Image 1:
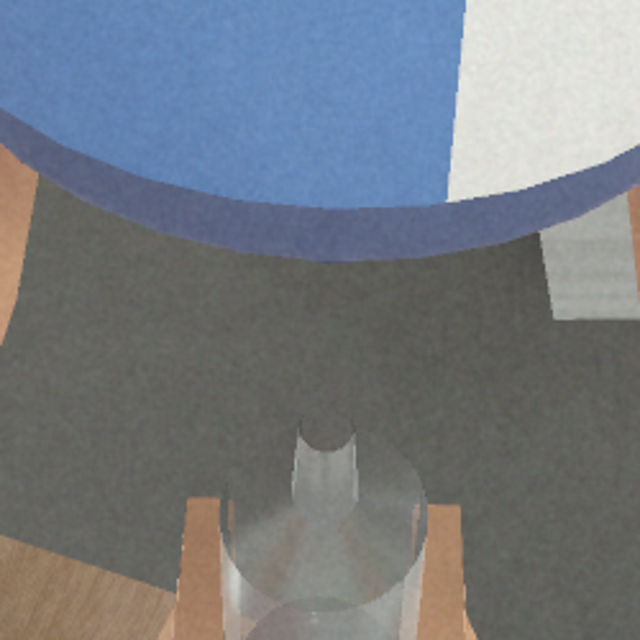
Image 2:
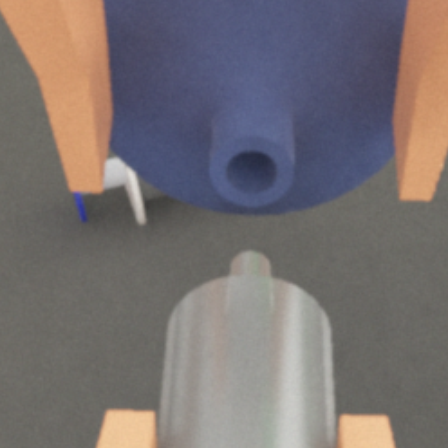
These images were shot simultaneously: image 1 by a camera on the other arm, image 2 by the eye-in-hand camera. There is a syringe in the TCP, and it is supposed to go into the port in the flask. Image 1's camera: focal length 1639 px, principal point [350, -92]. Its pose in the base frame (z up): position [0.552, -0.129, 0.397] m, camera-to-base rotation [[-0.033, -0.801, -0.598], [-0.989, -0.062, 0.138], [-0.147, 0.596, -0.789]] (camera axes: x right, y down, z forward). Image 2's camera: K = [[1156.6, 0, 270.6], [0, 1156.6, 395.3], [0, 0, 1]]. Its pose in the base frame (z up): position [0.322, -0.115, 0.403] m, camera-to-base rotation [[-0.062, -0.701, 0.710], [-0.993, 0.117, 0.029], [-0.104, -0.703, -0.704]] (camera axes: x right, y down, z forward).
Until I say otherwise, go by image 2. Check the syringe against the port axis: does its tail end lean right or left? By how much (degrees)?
0°
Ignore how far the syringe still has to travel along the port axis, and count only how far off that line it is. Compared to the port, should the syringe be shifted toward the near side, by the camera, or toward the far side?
Toward the far side, 3 mm.
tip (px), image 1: [326, 427]
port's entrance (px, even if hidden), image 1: [332, 203]
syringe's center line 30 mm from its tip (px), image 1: [320, 612]
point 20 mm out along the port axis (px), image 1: [327, 363]
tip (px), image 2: [250, 266]
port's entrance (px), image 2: [251, 172]
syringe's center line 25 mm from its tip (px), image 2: [247, 415]
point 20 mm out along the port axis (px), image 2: [249, 264]
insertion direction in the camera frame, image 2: [0.00, -0.72, 0.70]
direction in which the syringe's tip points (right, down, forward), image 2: [0.00, -0.72, 0.70]
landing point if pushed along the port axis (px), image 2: [253, 152]
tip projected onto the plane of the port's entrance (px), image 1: [332, 237]
